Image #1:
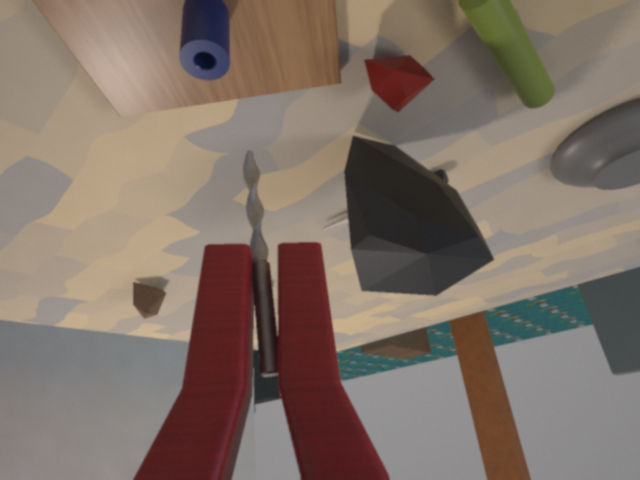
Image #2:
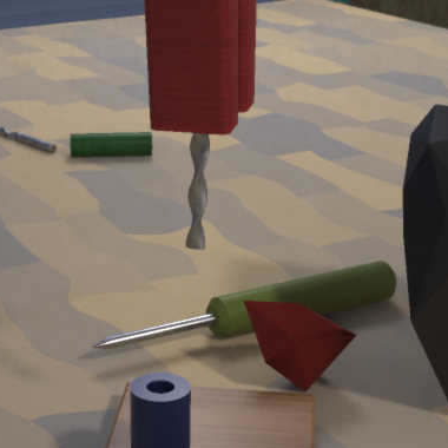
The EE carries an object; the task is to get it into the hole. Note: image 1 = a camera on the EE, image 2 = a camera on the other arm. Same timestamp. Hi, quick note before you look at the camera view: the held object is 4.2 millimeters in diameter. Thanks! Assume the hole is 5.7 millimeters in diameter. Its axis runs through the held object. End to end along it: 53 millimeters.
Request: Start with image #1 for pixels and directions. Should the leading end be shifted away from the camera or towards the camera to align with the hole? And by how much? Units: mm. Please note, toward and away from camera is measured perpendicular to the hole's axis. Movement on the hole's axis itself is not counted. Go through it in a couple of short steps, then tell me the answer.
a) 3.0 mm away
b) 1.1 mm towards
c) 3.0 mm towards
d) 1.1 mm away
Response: Image #1: leading end at (249, 155), hole at (204, 61)
Image #2: leading end at (195, 247), hole at (160, 386)
Let g be the gap along the axis, d the offset away from image #1's camera, and s the offset to the right in image #1
s ≈ 11.4 mm
In image #1 it looks 20.4 mm out along the axis: 0.65 g + 0.76 d - 0.05 s = 20.4
In image #2 it looks 29.6 mm out along the axis: 0.88 g - 0.2 d + 0.43 s = 29.6
Solving: g = 28.7 mm, d = 3.0 mm
So: c
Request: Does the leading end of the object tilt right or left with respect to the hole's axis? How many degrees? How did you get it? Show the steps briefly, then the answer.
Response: Leading end at (249, 155)
50 mm back along its center line: (269, 357)
If it were straight, that would be at (255, 357)
The difference has a component of 13.7 px right
At about 5.06 px/mm, that's 13.7 / 5.06 = 2.7 mm
Its tail end leans asin(2.7 / 50) = 3° that way, so its leading end points left
So: Left, 3°
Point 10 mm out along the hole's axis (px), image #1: (204, 88)
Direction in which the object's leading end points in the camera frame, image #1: [-0.15, -0.89, 0.42]
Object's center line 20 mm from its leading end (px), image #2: (199, 156)
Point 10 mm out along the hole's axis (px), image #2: (160, 345)
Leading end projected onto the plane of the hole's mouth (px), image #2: (193, 367)
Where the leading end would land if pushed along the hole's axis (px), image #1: (247, 73)
